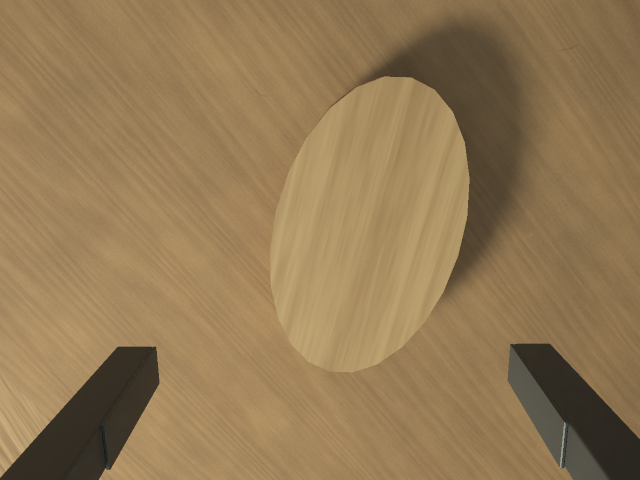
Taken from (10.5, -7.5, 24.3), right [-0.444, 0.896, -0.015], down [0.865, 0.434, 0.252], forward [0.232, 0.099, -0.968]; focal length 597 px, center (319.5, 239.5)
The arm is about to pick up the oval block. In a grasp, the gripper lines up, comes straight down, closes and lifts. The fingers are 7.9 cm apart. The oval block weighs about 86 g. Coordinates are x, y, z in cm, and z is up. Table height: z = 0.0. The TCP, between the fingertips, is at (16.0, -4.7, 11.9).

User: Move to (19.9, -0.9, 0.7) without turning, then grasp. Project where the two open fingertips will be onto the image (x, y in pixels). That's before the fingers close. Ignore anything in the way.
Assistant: (277, 356) and (461, 355)

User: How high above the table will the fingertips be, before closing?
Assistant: 0.7 cm

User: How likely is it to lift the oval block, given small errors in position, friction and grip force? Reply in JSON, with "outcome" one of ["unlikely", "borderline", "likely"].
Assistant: {"outcome": "unlikely"}

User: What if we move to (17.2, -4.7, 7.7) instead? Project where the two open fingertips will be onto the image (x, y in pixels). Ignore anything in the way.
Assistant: (181, 335) and (445, 333)

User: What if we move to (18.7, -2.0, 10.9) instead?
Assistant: (222, 475) and (529, 474)

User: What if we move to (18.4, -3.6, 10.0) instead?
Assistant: (178, 421) and (472, 419)

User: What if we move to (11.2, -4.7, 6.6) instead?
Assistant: (269, 151) and (540, 148)
